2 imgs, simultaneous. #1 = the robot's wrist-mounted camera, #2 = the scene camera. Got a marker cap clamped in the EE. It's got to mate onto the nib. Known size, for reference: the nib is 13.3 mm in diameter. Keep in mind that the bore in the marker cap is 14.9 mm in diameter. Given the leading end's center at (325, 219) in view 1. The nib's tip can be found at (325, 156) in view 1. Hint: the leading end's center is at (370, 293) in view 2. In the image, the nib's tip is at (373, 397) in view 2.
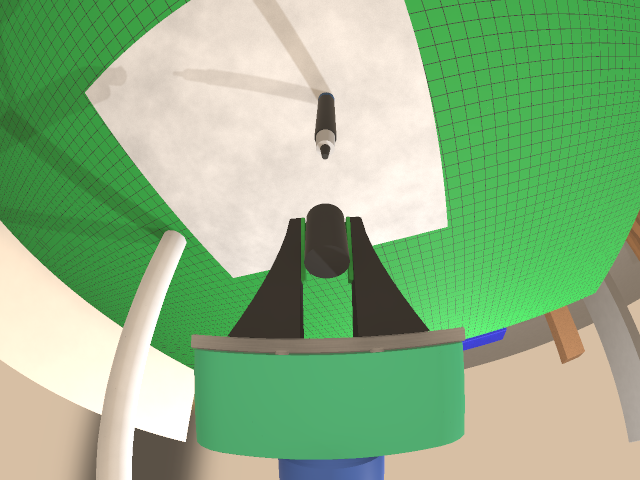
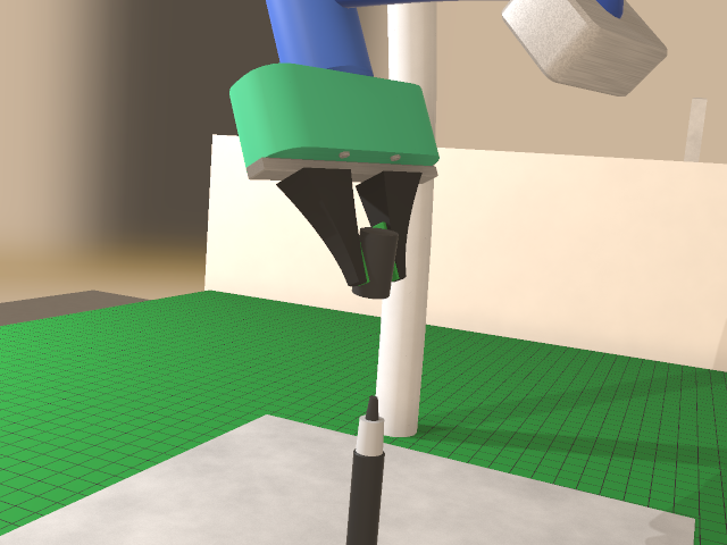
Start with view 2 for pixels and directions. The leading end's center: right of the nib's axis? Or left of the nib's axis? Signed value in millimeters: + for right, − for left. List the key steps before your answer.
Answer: Leading end at (370, 293), nib at (373, 397)
Gap along the axis ≈ 49.4 mm
Pushed straight on, it lands at (362, 393)
Its miss has a component of 11.6 px left
Scale that way ≈ 2.06 px/mm
Offset = 11.6 / 2.06 = 5.6 mm
So: -5.6
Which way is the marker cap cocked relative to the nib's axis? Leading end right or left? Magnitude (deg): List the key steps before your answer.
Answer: Leading end at (370, 293)
30 mm back along its center line: (379, 232)
If it were straight, that would be at (375, 231)
The difference has a component of 3.7 px right
At about 2.11 px/mm, that's 3.7 / 2.11 = 1.8 mm
Its rear end leans asin(1.8 / 30) = 3° that way, so its leading end points left
So: Left, 3 degrees
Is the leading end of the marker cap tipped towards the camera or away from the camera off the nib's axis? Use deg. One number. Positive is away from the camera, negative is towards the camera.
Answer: 6
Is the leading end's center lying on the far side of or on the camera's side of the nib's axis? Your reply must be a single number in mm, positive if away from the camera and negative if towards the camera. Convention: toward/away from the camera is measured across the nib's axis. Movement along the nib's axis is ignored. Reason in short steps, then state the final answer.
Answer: View 2: leading end at (370, 293), nib at (373, 397)
View 1: leading end at (325, 219), nib at (325, 156)
Let g be the gap along the axis, d the offset away from view 2's camera, and s the offset to the right in view 2
s ≈ -5.6 mm
In view 2 it looks 48.7 mm out along the axis: 0.96 g + 0.29 d = 48.7
In view 1 it looks 0.8 mm across the axis (right is positive): -0.7 d - 0.72 s = 0.8
Solving: g = 49.3 mm, d = 4.6 mm
So: 4.6
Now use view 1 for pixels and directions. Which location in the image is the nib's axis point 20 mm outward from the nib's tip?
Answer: (324, 174)
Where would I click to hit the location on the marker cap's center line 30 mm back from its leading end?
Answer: (327, 261)
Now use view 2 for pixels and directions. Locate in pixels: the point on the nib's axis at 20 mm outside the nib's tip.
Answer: (377, 356)
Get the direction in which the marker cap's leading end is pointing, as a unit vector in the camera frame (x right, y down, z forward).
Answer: [-0.13, 0.96, 0.23]
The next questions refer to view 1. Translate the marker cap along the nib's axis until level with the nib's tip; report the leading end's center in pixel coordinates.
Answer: (326, 166)
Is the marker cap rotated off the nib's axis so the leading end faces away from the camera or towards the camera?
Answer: Away
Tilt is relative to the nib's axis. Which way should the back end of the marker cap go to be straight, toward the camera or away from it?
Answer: Away from the camera, by 7°.
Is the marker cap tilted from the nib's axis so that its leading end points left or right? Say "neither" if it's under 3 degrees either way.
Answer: neither
